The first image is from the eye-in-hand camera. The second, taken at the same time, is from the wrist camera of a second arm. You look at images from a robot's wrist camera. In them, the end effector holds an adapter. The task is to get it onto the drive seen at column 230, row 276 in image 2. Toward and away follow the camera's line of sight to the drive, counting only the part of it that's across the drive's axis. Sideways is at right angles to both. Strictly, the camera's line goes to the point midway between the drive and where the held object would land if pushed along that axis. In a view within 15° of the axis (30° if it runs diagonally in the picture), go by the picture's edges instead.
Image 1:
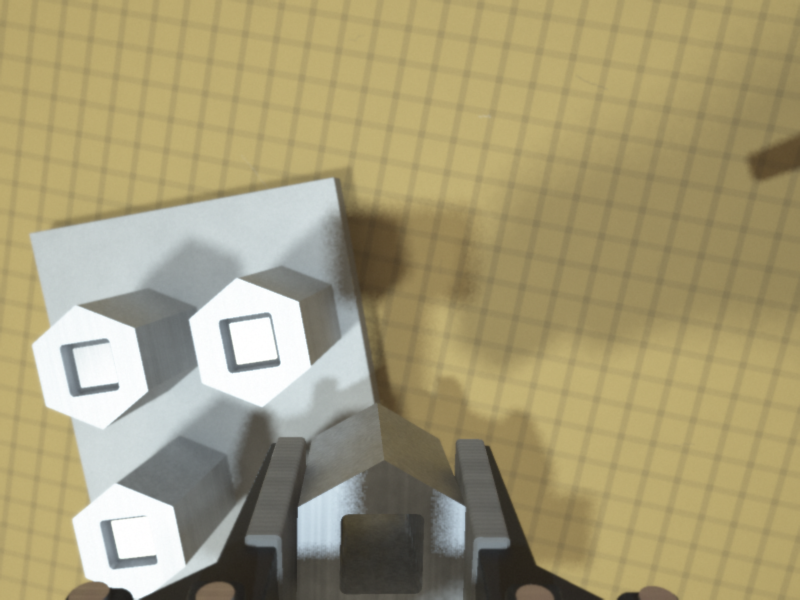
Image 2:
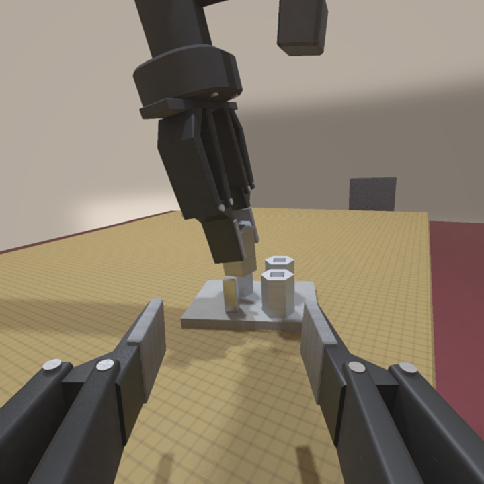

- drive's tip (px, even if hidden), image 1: x=288, y=519
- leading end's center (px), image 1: x=375, y=473
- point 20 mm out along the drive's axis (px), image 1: x=263, y=559
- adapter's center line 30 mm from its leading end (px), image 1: x=380, y=534
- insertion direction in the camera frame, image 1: [0.11, -0.13, 0.99]
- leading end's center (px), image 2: x=239, y=268
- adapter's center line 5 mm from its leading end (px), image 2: x=239, y=263
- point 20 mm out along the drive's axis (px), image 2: x=228, y=256
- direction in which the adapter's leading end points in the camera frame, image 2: [0.09, 0.90, 0.43]
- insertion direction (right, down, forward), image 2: [0.06, 0.96, 0.26]
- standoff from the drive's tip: 18.3 mm
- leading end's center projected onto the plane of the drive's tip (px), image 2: x=240, y=288
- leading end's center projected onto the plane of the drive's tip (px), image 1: x=386, y=444

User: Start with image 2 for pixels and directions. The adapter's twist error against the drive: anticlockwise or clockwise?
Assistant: The twist error is clockwise.

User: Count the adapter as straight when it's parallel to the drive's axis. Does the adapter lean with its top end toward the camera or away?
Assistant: toward

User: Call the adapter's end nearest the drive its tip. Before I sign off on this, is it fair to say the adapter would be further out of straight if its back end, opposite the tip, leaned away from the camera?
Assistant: No

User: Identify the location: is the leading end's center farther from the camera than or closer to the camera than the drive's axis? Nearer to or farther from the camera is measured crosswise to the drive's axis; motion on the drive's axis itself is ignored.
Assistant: closer

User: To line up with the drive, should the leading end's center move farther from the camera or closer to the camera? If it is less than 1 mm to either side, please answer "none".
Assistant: farther

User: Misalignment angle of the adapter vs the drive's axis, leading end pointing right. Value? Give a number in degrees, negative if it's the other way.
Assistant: 2
